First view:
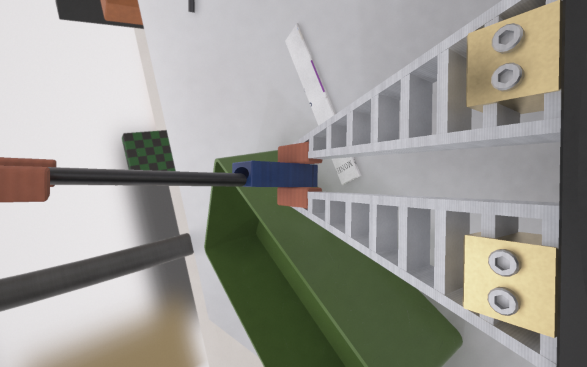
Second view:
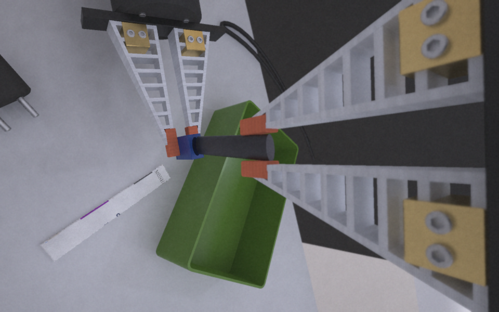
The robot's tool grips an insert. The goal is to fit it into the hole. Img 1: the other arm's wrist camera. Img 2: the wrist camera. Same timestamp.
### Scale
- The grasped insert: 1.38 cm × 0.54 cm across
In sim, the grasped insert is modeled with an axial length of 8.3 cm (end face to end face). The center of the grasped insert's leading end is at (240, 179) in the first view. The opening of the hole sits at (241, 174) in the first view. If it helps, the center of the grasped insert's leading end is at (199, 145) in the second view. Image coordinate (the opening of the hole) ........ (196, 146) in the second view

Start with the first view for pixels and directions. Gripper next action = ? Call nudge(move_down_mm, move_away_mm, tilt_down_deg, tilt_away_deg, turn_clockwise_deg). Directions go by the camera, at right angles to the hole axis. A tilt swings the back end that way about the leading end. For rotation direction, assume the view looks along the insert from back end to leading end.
nudge(-2.4, 0.4, 0, -3, -1)

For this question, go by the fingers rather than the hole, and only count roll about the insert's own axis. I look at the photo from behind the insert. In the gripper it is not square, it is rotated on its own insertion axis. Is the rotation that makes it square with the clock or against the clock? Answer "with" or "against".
with

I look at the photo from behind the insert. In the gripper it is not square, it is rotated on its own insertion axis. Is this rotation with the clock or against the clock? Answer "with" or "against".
against
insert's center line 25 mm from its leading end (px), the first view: (176, 178)
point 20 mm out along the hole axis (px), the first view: (192, 172)
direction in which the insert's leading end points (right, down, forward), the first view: [0.85, 0.01, 0.52]
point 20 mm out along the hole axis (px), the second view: (207, 145)
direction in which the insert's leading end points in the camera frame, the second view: [-0.58, -0.05, 0.81]
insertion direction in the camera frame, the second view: [-0.58, 0.01, 0.82]
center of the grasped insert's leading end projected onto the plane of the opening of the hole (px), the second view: (199, 145)
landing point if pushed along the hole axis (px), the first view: (241, 180)

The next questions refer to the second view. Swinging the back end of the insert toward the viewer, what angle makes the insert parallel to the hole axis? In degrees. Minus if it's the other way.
0
